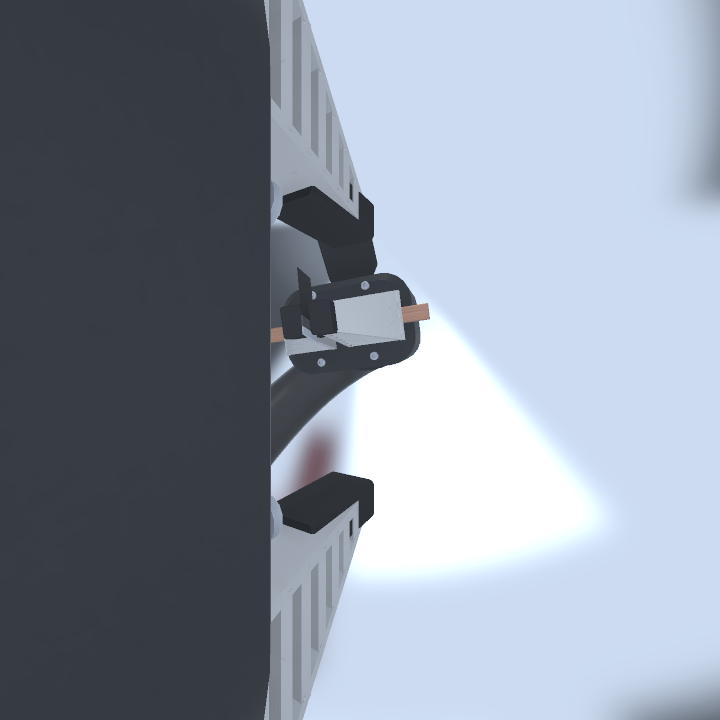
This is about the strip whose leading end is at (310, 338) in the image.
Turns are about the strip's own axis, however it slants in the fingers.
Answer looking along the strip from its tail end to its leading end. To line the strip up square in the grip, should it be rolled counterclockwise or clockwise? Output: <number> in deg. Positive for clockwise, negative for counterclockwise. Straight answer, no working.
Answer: -14
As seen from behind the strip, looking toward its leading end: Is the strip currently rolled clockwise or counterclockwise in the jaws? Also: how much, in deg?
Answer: 14 degrees clockwise
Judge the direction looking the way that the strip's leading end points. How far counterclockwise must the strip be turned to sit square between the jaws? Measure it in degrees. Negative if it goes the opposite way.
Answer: 14
